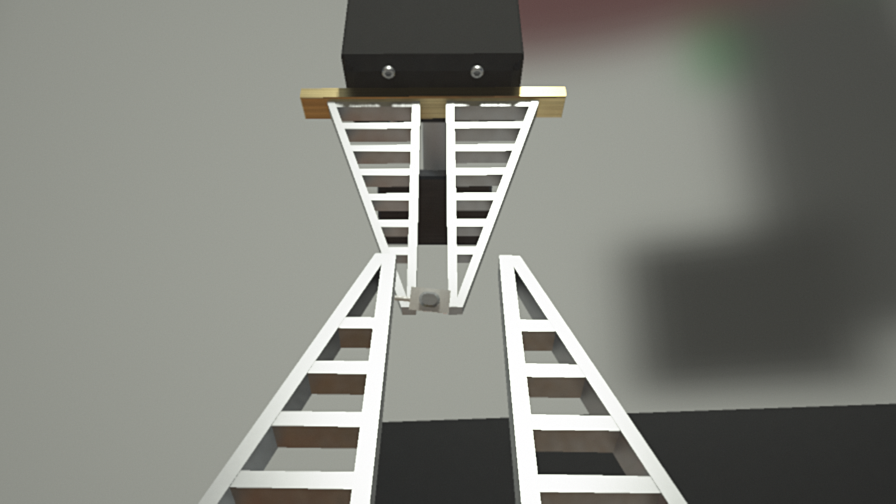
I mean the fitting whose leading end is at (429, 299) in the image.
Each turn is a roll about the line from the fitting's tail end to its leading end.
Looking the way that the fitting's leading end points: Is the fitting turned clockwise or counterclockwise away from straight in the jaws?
counterclockwise
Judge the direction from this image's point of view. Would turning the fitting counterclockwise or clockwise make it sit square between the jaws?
counterclockwise
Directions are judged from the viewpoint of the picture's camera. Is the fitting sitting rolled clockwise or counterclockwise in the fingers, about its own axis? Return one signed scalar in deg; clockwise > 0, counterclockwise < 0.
6.0
